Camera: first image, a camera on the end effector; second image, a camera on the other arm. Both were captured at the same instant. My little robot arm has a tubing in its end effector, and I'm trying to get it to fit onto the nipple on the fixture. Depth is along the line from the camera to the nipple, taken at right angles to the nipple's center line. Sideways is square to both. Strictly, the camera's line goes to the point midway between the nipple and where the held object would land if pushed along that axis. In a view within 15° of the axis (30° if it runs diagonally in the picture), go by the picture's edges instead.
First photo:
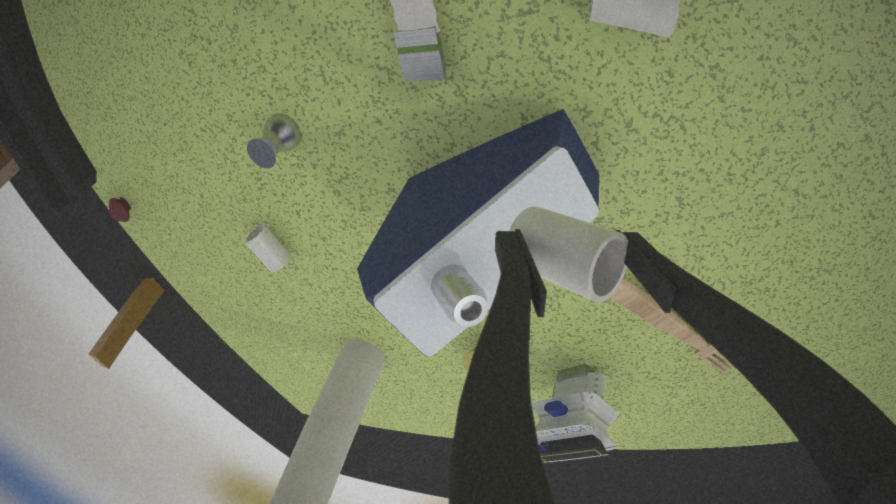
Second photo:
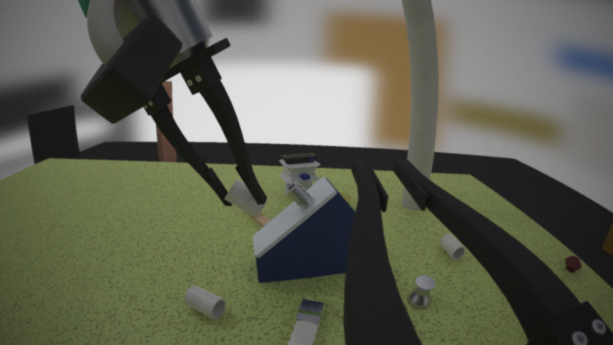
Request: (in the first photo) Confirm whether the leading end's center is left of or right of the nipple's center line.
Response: Right
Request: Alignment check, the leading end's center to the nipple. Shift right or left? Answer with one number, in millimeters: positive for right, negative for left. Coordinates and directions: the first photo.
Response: -30.8
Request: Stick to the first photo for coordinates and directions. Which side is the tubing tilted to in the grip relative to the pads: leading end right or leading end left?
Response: Left
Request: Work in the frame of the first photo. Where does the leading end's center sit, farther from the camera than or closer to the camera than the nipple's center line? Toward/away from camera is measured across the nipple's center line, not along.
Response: Closer
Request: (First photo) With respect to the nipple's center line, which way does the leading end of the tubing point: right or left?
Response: Left
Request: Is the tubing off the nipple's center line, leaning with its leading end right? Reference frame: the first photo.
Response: No
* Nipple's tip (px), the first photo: (471, 311)
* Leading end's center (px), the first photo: (528, 237)
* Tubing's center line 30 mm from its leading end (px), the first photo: (606, 266)
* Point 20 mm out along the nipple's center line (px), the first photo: (493, 341)
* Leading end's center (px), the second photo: (261, 208)
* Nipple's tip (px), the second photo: (291, 186)
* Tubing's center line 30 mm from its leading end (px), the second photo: (231, 189)
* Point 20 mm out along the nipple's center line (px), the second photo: (277, 171)
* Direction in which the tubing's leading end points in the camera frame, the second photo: [0.82, 0.54, 0.19]
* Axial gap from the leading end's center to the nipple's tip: 8.9 mm
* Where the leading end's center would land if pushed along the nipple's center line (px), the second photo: (268, 214)
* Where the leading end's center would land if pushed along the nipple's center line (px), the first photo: (516, 228)
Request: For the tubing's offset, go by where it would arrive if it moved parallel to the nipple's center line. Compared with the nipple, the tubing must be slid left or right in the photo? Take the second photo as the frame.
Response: Right
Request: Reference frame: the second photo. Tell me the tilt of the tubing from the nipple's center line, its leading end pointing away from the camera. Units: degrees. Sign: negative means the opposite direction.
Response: -14
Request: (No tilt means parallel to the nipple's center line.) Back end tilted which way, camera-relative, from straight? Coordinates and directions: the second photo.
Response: Away from the camera.
